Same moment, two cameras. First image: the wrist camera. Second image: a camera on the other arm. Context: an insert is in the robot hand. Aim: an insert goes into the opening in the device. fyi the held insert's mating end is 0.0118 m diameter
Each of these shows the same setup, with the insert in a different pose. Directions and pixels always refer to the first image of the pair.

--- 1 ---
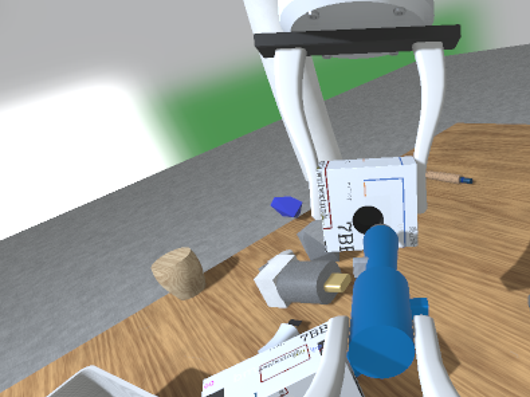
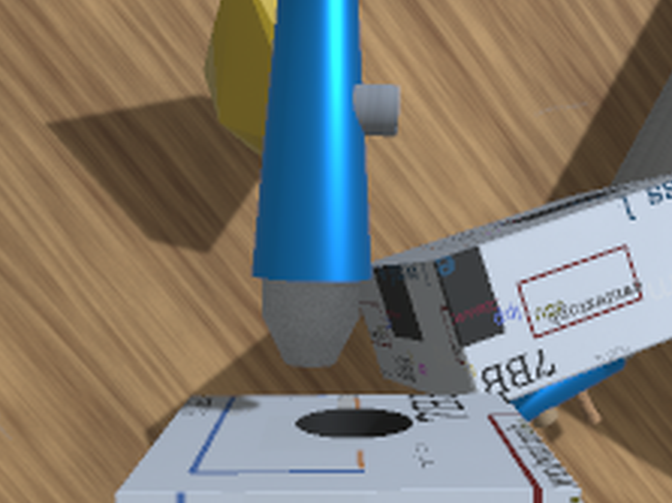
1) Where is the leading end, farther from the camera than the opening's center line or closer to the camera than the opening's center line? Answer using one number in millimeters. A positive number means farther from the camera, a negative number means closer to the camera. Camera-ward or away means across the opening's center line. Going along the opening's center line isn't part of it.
2.5

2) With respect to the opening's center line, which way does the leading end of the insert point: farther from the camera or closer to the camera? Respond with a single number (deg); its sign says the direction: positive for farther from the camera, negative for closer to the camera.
-1

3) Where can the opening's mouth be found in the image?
(368, 220)

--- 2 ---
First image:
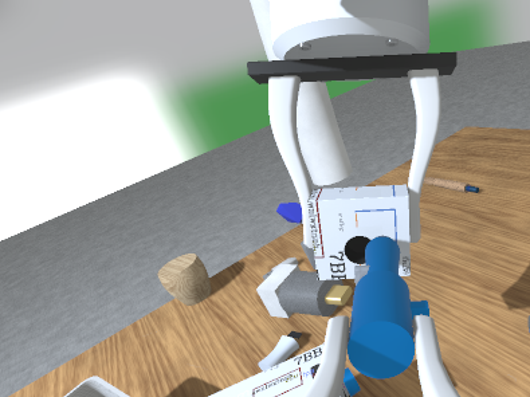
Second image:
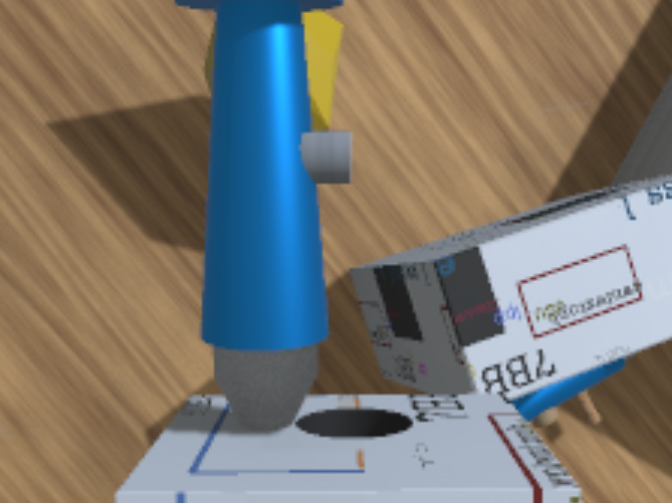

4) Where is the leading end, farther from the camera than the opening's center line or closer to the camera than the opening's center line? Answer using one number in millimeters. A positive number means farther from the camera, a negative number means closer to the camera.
-4.0

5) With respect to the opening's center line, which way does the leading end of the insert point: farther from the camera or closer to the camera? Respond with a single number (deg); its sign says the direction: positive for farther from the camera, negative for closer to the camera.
5

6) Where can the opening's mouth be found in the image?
(360, 250)
